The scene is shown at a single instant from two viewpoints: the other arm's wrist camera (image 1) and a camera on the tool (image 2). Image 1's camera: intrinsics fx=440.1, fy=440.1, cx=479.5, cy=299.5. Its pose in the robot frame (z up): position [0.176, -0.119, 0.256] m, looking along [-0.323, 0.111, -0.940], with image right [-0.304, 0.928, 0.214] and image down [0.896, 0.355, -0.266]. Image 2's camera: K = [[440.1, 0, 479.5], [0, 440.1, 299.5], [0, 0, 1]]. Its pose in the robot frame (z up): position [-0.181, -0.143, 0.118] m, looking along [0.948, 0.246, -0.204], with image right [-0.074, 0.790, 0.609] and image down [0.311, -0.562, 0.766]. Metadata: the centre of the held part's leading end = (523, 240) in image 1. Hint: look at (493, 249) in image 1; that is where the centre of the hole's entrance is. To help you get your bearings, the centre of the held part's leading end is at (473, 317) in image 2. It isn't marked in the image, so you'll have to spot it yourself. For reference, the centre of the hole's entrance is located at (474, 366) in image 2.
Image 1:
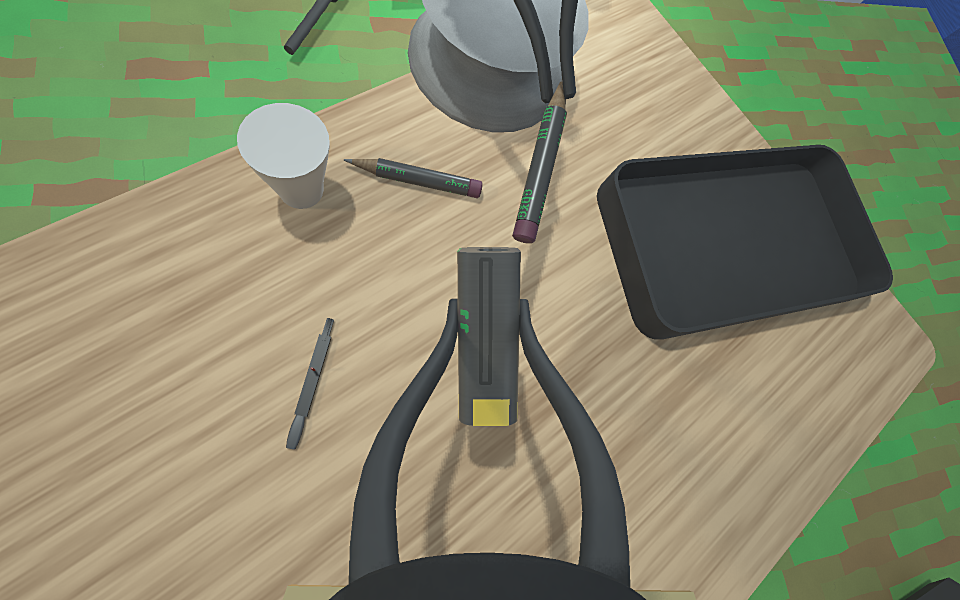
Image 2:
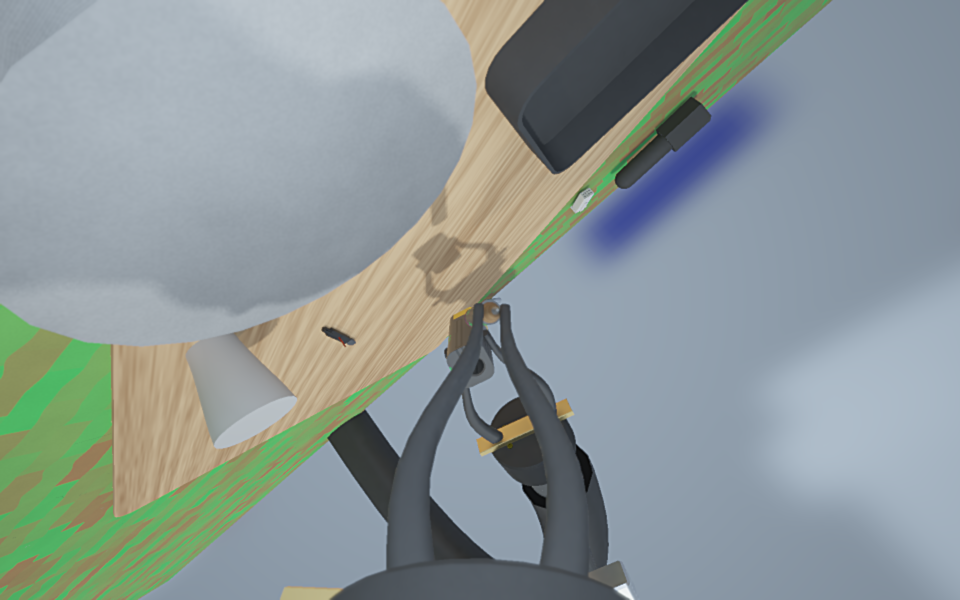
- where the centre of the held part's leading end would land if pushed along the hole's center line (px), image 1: (523, 244)
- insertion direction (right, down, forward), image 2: [-0.04, -0.29, 0.96]
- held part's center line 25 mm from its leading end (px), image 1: (535, 191)

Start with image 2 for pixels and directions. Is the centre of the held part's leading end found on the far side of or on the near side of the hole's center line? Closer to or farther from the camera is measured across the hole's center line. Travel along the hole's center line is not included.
near side

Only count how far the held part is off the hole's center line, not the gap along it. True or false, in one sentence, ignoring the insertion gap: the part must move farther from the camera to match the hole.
True, it must move farther from the camera.
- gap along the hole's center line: 0.21 cm
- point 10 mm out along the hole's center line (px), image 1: (493, 225)
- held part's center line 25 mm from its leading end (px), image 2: (478, 315)

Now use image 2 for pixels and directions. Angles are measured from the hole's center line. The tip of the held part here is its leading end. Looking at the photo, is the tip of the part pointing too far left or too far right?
It's pointing too far left.

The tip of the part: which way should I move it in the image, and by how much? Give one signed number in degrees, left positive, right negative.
-6°

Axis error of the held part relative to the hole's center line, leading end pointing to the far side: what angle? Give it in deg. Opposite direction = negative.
21

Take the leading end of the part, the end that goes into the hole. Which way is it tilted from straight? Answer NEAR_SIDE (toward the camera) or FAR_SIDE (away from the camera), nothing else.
FAR_SIDE
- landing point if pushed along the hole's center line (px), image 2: (473, 316)
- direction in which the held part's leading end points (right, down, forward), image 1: [-0.25, 0.96, -0.09]
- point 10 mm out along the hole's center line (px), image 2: (474, 373)

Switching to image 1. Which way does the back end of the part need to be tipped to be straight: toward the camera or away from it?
The back end needs to be tipped toward the camera.

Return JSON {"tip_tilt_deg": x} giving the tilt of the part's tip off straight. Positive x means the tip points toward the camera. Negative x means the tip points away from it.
{"tip_tilt_deg": 18}

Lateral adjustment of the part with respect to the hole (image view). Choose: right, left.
Left

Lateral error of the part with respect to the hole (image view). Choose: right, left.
Right
